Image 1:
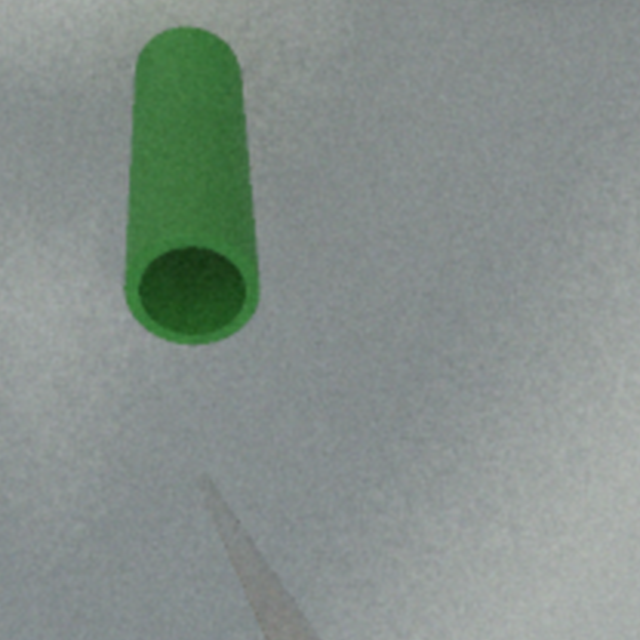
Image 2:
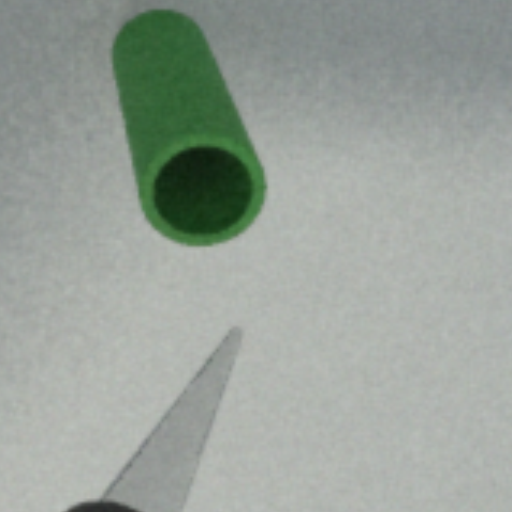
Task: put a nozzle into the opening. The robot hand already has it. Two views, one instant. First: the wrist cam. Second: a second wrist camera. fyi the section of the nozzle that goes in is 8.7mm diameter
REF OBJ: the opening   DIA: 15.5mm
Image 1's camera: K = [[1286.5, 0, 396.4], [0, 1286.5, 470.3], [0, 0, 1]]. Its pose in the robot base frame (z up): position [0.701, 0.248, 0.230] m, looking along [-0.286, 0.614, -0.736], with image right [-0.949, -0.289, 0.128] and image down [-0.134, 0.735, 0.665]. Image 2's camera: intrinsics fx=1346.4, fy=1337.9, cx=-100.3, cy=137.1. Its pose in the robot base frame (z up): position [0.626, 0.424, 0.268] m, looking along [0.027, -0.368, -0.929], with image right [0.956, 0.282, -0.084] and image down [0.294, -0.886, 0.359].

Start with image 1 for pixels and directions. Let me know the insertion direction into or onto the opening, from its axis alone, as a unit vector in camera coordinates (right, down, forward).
[-0.13, -0.67, 0.74]
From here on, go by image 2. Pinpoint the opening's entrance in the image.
[202, 191]
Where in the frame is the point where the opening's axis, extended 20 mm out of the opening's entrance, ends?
[220, 246]
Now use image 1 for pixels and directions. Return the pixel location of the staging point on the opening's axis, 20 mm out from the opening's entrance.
[194, 376]
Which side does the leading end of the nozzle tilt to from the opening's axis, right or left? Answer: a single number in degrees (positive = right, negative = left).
-21
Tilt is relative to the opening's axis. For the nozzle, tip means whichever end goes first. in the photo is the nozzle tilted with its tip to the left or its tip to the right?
left
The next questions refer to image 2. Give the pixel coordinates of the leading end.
[237, 333]
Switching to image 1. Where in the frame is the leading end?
[201, 478]
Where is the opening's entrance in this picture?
[192, 292]
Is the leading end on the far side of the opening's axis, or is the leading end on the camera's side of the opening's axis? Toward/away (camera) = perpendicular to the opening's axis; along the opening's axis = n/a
Camera's side
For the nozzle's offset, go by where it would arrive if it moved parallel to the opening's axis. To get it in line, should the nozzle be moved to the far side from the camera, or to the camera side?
To the far side from the camera, 2 mm.
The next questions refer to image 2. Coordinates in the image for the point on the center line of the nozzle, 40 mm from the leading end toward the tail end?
[156, 481]
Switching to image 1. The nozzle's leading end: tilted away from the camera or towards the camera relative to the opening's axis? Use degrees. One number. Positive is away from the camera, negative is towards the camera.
-3
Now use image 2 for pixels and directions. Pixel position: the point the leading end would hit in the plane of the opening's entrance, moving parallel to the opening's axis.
[197, 200]
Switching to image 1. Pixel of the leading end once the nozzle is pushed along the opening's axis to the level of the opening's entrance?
[196, 282]
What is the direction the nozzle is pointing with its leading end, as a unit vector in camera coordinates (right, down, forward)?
[-0.46, -0.65, 0.60]
